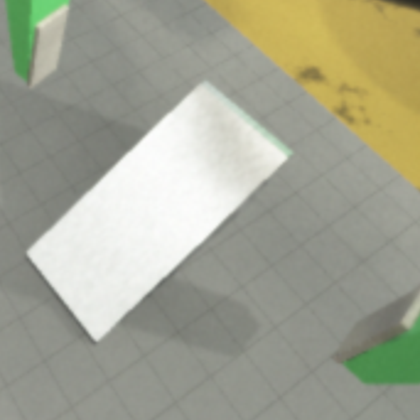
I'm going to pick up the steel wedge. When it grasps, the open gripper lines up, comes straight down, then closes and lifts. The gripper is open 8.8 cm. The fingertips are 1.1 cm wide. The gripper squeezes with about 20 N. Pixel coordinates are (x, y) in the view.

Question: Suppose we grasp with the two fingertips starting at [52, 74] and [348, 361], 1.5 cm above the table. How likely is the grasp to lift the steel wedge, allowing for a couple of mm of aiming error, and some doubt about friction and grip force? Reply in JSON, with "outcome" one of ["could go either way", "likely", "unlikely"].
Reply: {"outcome": "likely"}
